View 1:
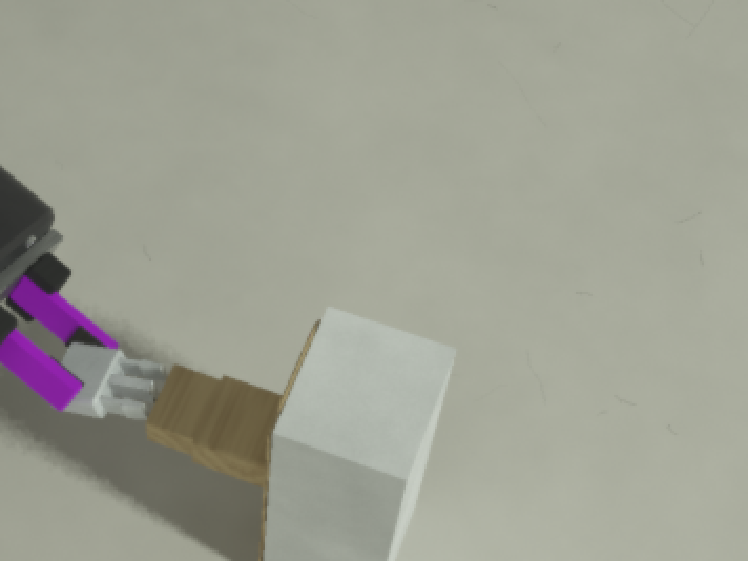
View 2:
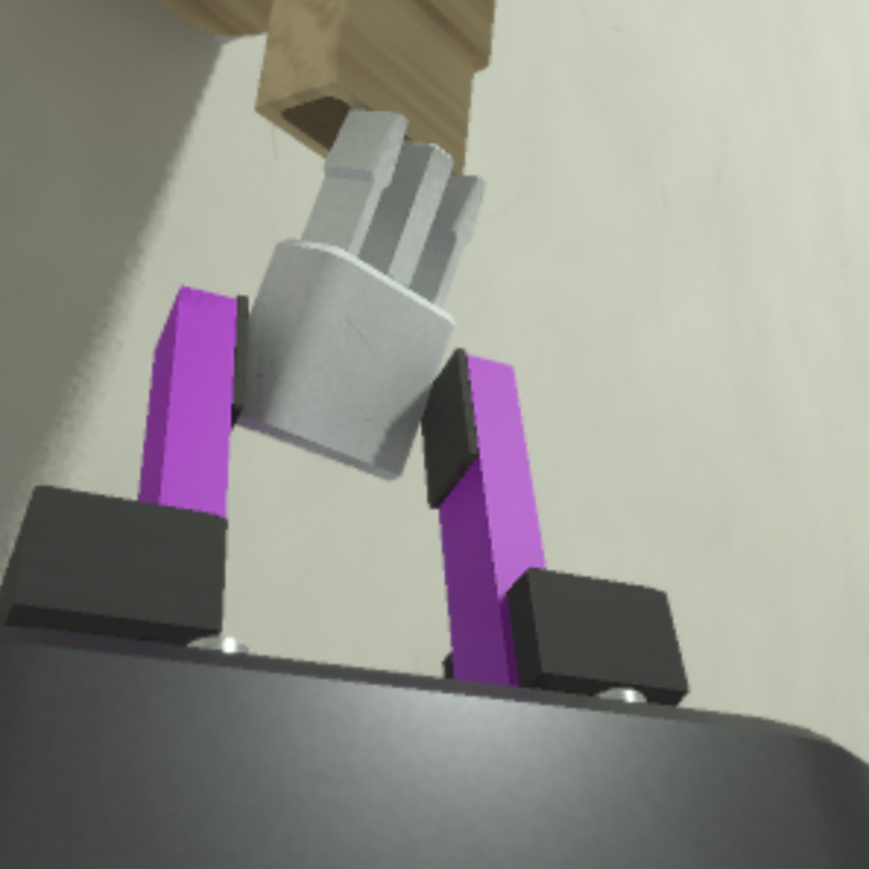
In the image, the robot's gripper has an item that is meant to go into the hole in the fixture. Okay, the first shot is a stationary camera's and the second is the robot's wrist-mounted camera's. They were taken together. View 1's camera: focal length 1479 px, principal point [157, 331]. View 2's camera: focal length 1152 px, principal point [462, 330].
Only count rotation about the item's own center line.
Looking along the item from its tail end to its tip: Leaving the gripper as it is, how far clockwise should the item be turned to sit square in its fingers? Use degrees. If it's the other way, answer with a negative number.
-30

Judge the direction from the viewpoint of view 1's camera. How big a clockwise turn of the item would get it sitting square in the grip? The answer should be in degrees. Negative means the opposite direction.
30

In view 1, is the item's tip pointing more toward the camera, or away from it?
toward

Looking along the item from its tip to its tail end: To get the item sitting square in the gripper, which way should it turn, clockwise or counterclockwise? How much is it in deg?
clockwise, 30 deg

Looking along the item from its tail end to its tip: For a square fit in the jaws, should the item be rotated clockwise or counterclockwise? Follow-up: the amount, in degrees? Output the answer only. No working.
counterclockwise, 30 deg
